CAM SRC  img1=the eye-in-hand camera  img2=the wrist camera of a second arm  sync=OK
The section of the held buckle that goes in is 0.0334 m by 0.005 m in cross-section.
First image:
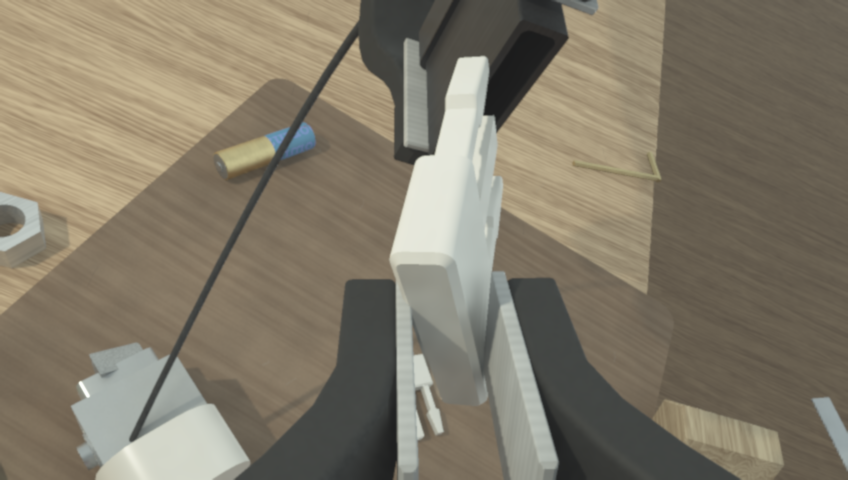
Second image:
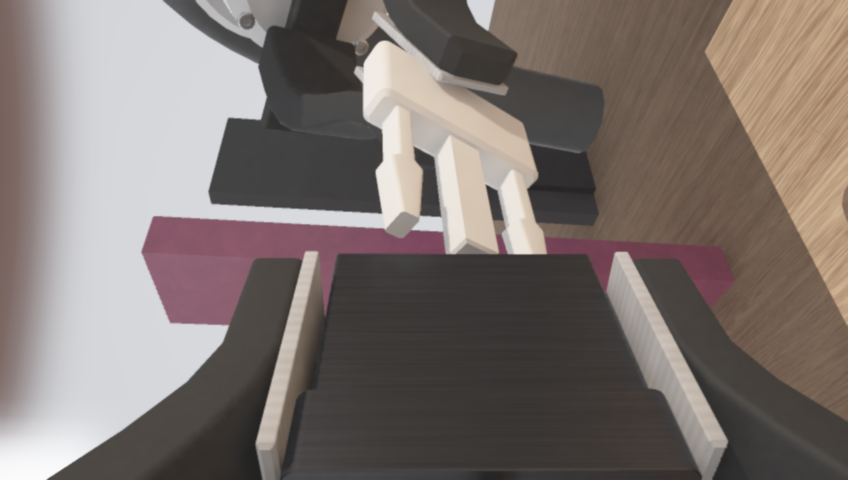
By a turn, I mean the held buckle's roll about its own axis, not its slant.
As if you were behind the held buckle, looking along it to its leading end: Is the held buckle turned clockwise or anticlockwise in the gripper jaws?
Anticlockwise
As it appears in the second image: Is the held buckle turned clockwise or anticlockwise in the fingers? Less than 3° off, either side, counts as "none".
Clockwise
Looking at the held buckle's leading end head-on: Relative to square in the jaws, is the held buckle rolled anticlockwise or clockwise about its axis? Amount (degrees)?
Clockwise, 13°
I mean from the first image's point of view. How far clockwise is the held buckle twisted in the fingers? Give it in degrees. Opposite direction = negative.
-13
